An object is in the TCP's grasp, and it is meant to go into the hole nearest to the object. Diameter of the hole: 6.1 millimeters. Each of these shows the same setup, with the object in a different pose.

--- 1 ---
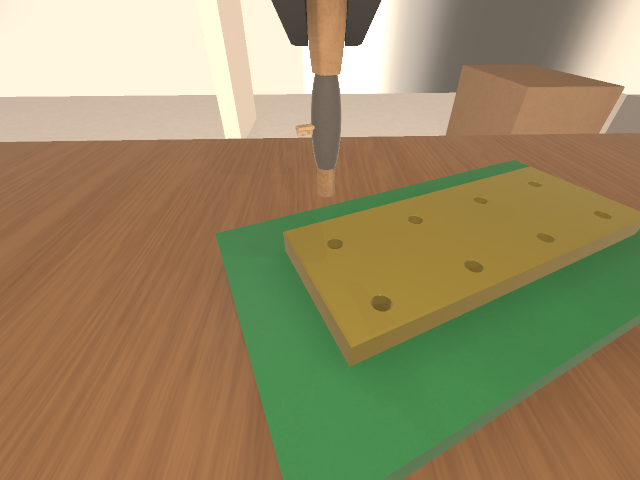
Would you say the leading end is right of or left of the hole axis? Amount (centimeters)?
Left, 0.33 cm
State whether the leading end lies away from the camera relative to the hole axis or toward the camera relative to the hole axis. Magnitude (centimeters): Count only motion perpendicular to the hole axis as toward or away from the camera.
Toward, 0.31 cm
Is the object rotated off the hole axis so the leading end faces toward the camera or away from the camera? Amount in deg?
0 deg
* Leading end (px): (326, 192)
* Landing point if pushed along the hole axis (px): (326, 248)

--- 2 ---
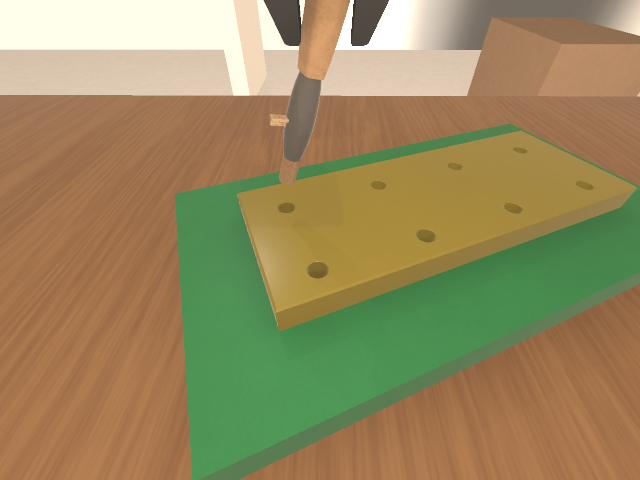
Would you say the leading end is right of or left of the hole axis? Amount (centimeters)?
Right, 0.12 cm
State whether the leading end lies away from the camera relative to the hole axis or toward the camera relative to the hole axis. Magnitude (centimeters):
Toward, 0.02 cm
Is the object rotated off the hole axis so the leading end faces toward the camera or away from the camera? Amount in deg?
Away, 5 deg
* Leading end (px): (286, 179)
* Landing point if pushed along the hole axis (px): (289, 207)

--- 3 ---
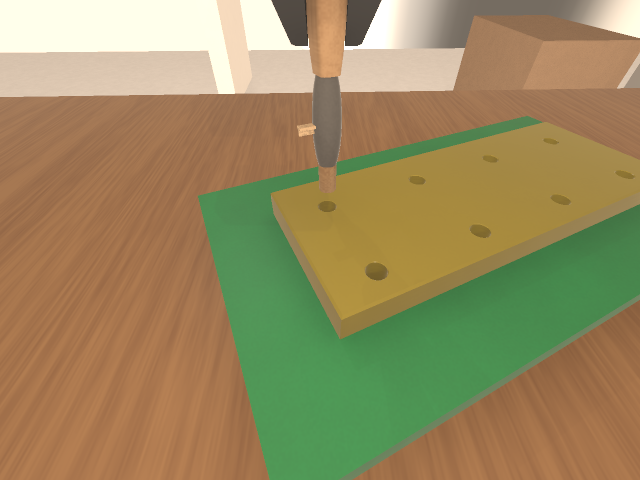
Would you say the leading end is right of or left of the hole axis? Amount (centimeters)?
Right, 0.01 cm
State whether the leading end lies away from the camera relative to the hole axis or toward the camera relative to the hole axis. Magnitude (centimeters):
Away, 0.13 cm
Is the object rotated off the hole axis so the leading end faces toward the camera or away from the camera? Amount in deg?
Toward, 2 deg
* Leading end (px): (327, 188)
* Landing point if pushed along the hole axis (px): (327, 203)

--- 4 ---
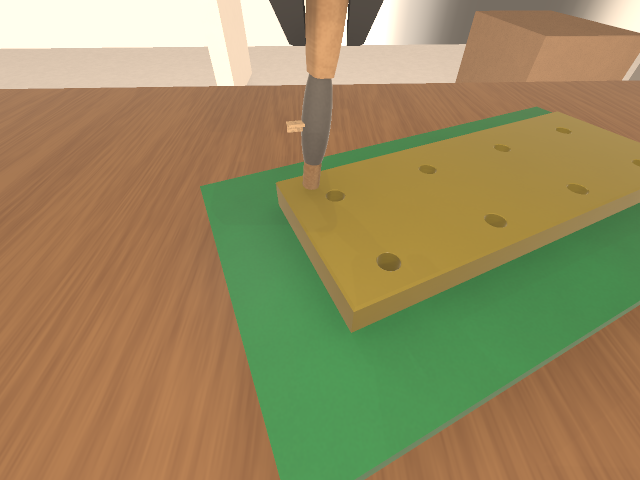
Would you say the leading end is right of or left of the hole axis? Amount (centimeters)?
Left, 0.79 cm
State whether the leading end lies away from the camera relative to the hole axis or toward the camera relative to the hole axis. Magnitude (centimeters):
Away, 0.40 cm
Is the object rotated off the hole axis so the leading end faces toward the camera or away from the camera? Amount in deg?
0 deg
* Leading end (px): (310, 185)
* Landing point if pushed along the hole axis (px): (311, 188)

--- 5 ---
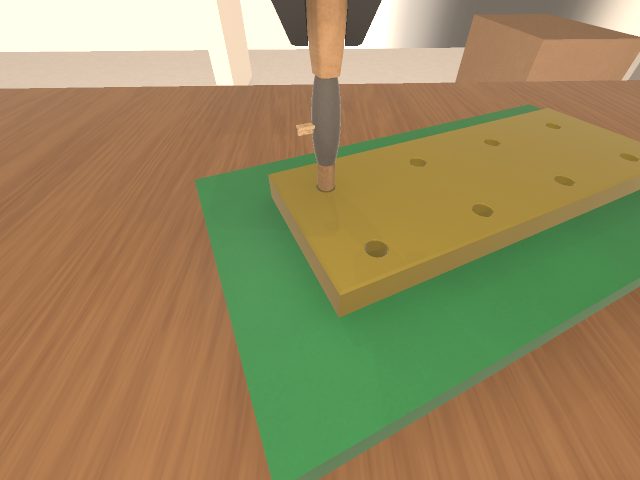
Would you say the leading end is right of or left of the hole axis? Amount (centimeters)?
0.00 cm
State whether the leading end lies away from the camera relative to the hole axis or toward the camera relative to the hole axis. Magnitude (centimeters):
0.00 cm
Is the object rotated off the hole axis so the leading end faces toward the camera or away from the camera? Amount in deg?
0 deg
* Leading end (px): (326, 186)
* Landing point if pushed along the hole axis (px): (326, 186)

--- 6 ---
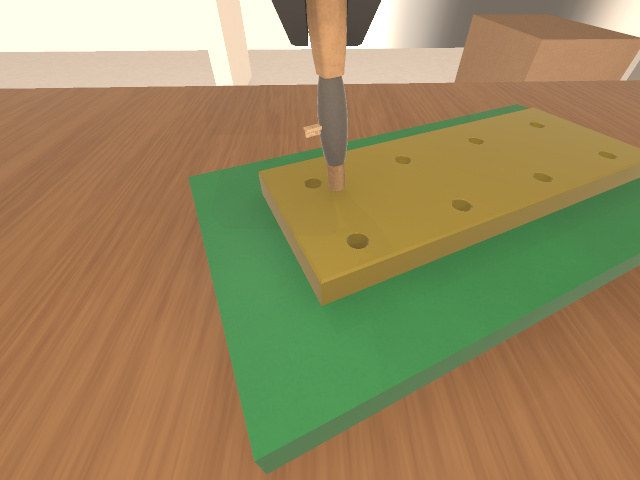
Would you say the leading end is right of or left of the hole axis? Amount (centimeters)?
Right, 0.80 cm
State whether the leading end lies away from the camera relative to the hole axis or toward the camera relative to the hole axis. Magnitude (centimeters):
Toward, 0.46 cm
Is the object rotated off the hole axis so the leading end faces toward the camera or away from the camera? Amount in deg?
0 deg
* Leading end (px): (337, 186)
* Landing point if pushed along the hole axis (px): (336, 190)

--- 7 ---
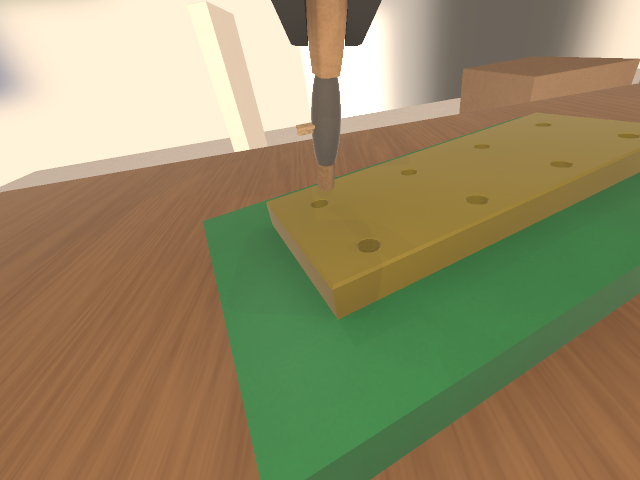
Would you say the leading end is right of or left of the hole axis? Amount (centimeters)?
Right, 0.31 cm
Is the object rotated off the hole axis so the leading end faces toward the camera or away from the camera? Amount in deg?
Away, 12 deg
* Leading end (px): (326, 186)
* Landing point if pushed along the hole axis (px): (328, 202)

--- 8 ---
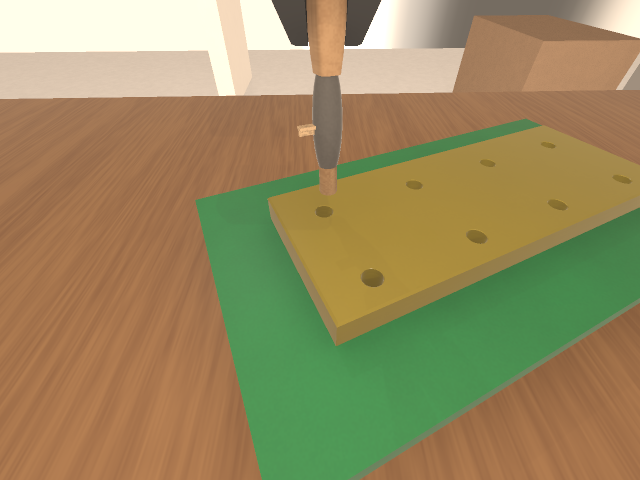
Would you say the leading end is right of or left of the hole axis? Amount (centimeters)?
Right, 0.14 cm
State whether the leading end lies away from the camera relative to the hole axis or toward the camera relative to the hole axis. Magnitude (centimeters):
Away, 0.07 cm
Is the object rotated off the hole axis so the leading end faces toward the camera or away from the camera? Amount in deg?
Toward, 5 deg
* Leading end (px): (328, 191)
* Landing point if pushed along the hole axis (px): (328, 209)
